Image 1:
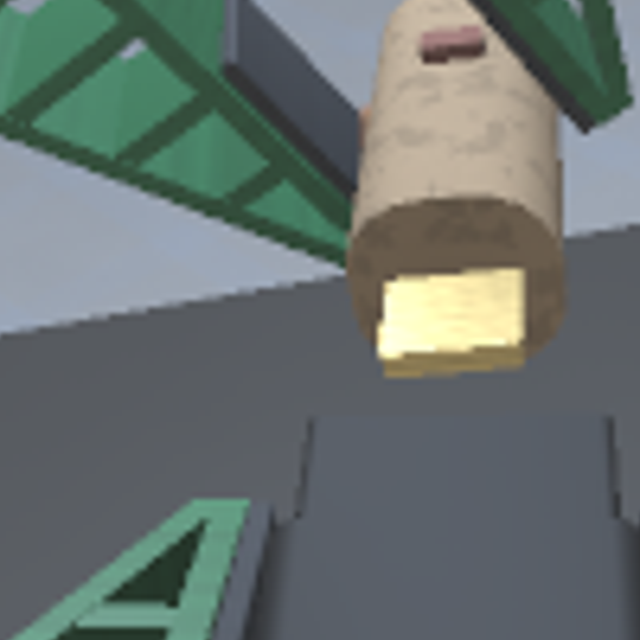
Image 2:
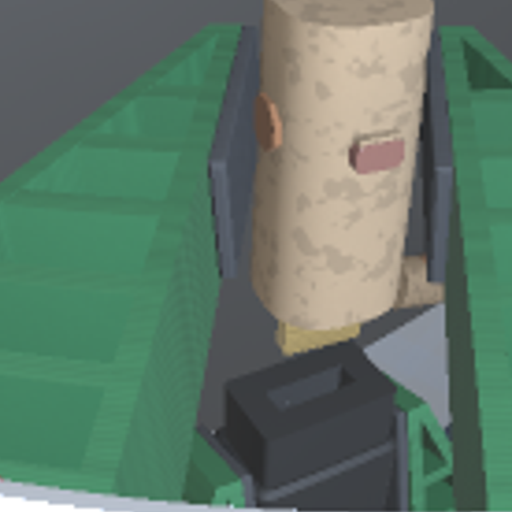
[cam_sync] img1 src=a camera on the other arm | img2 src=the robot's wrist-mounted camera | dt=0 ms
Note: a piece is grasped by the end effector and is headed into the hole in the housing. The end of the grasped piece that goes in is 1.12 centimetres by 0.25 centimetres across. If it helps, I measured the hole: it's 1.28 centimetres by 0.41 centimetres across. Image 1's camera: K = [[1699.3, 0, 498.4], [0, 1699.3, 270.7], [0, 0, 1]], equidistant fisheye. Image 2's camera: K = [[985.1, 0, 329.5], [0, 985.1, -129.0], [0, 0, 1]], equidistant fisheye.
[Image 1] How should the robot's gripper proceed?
Turn the piece 7° counterclockwise, as seen from its rear end. Shift the piece 1.2 mm right and 1.9 mm away from the camera. Then guide it straight in.
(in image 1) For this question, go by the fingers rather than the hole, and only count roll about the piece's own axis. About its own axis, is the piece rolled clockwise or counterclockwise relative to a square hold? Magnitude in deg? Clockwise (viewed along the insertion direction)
counterclockwise, 29°
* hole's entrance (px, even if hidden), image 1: (462, 482)
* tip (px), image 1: (452, 361)
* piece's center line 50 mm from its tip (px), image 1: (470, 66)
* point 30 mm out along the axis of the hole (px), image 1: (470, 249)
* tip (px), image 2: (318, 340)
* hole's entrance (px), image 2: (311, 387)
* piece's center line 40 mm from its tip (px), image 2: (341, 84)
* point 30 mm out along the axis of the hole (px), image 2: (327, 227)
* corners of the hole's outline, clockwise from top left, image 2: (265, 392), (340, 364), (356, 381), (279, 410)
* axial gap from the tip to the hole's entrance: 11.9 mm
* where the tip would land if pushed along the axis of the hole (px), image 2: (312, 398)
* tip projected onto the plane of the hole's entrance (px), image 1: (447, 462)
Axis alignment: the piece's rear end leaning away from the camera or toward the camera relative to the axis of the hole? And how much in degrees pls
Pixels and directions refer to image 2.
away, 1°
